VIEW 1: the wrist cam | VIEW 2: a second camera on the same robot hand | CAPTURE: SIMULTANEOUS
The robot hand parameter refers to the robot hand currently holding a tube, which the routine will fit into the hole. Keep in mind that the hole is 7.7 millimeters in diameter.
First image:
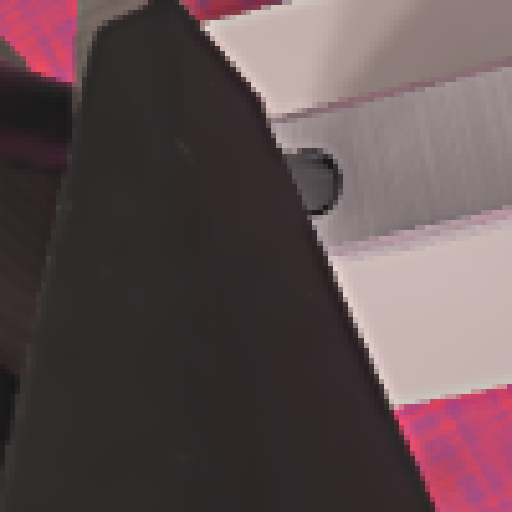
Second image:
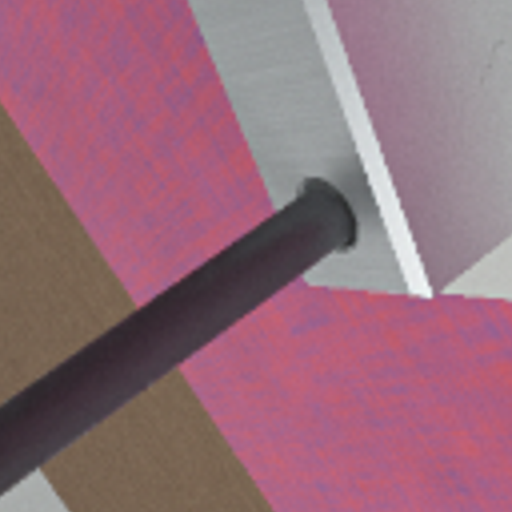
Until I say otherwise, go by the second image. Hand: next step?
It's lined up and straight, so guide it straight in.
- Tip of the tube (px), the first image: [308, 185]
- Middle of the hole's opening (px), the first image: [308, 183]
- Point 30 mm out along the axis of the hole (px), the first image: [231, 166]
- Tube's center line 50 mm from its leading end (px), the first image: [155, 151]
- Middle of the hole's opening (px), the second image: [326, 215]
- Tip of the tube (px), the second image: [326, 216]
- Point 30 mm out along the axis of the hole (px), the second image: [91, 383]
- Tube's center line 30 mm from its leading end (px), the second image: [91, 385]
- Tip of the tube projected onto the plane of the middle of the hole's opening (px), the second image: [327, 215]
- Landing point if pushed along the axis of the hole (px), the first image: [308, 185]
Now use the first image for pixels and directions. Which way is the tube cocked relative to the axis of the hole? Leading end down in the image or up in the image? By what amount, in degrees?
0°
